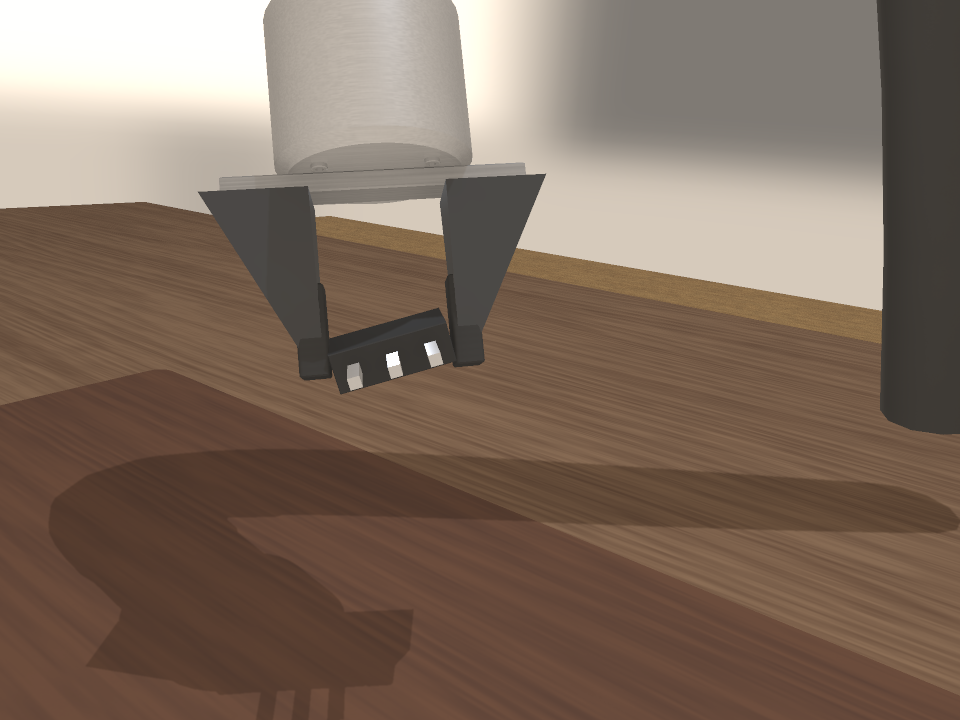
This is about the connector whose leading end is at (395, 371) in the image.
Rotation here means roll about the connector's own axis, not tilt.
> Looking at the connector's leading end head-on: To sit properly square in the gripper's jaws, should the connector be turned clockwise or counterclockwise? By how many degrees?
12° clockwise

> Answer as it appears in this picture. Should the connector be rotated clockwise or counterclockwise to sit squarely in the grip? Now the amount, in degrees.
12° clockwise

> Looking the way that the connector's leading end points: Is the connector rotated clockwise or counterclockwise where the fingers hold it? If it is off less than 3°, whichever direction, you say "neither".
Clockwise
